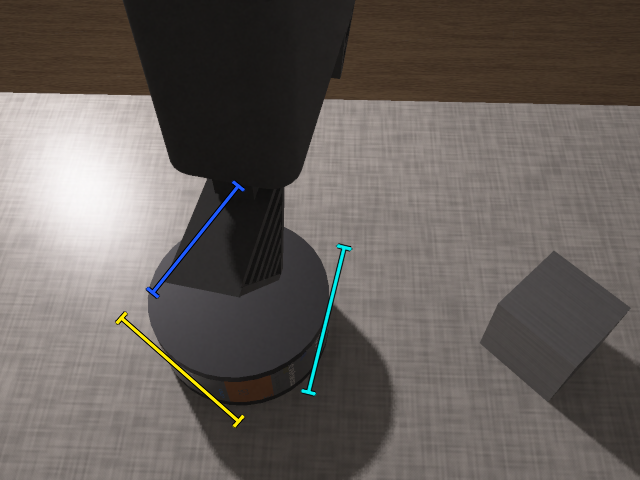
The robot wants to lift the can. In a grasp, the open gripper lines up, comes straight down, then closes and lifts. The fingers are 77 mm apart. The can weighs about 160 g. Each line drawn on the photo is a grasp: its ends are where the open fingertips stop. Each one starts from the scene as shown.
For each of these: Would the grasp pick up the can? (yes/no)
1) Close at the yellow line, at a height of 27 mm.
no
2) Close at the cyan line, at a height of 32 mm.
no
